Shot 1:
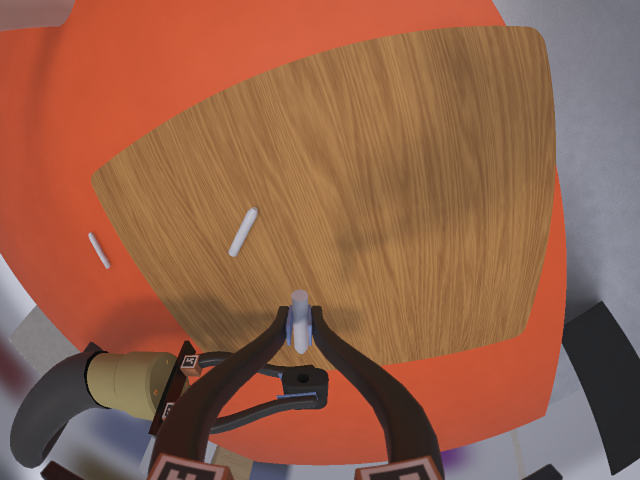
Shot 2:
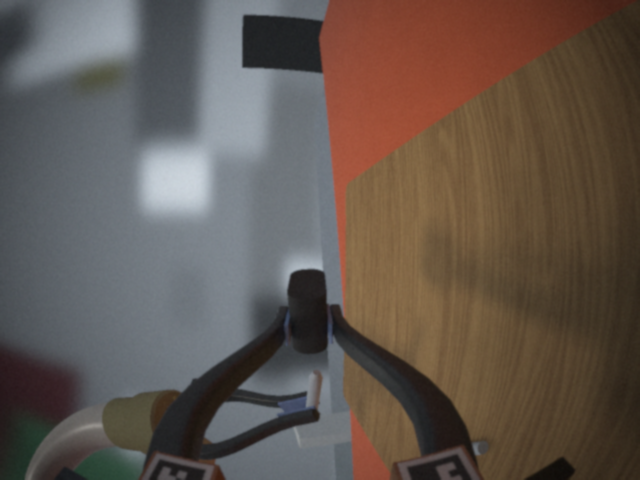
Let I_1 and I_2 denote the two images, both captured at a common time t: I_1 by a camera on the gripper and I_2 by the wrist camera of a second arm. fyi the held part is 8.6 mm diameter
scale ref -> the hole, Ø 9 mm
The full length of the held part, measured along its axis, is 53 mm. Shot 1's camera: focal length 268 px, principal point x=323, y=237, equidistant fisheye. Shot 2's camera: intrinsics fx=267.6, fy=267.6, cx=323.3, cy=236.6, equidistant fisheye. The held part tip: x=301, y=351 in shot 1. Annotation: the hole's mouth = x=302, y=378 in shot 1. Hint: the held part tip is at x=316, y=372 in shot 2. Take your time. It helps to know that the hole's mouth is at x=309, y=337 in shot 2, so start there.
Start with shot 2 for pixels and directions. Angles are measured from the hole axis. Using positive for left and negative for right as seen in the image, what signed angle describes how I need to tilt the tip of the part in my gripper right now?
7°
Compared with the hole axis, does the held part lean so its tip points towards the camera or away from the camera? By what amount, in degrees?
1° towards
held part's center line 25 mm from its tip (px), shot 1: x=300, y=328
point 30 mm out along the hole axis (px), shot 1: x=301, y=352
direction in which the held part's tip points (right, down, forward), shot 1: [-0.04, 0.84, 0.54]
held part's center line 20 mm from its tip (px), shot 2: x=314, y=391
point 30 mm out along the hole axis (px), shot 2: x=312, y=374
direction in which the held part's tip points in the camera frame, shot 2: [0.10, -0.95, -0.30]
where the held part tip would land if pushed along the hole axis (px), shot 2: x=314, y=337
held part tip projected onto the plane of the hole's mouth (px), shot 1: x=302, y=375
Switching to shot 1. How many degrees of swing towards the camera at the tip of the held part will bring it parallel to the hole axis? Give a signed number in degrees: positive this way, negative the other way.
8
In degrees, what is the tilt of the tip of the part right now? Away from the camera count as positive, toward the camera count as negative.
+8°
